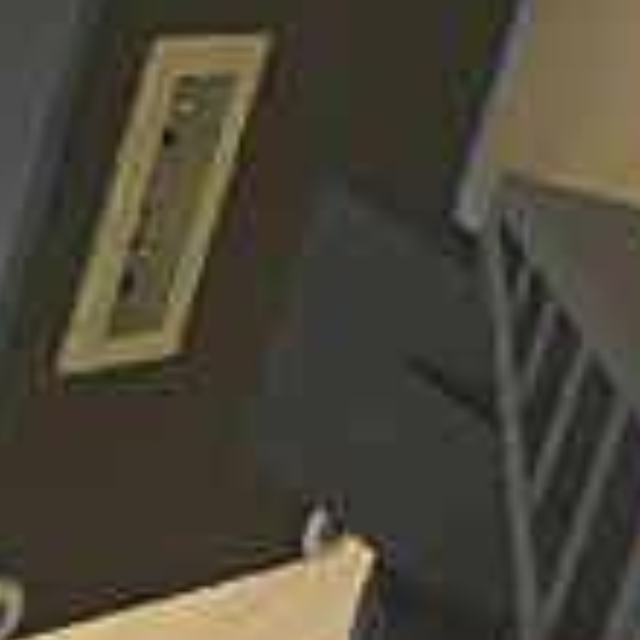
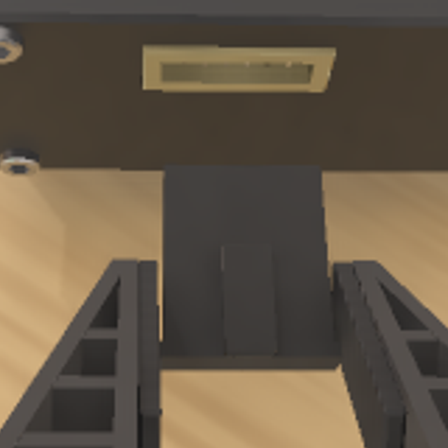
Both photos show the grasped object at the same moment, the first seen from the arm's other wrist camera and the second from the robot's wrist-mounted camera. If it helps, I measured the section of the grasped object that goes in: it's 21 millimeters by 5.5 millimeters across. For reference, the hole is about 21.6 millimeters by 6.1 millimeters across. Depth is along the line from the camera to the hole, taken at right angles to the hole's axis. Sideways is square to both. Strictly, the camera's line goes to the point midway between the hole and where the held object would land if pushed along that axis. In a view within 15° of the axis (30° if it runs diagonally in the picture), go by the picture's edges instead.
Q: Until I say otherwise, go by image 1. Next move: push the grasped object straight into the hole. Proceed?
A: Yes. It's lined up and straight, so guide it straight in.

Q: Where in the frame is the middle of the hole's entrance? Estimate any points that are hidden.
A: [170, 206]

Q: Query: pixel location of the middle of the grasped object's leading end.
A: [307, 306]

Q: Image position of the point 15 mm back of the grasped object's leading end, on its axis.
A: [459, 416]

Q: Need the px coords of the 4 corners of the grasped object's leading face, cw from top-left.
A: [323, 173], [376, 168], [292, 432], [238, 444]

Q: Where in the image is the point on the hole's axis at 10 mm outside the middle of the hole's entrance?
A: [258, 270]

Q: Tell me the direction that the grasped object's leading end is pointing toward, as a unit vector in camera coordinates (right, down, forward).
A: [-0.68, -0.34, 0.65]

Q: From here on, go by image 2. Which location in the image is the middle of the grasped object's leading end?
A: [240, 172]

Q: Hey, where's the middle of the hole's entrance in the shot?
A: [236, 73]

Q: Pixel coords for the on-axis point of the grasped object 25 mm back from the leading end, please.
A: [248, 359]

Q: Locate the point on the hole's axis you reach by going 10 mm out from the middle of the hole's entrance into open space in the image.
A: [239, 137]

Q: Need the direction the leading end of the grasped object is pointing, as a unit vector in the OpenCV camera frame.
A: [0.00, -0.83, 0.55]

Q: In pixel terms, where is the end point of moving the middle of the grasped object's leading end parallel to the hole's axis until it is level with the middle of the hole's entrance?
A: [236, 73]

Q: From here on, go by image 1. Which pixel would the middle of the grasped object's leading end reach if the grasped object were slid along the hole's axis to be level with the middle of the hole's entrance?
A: [170, 206]
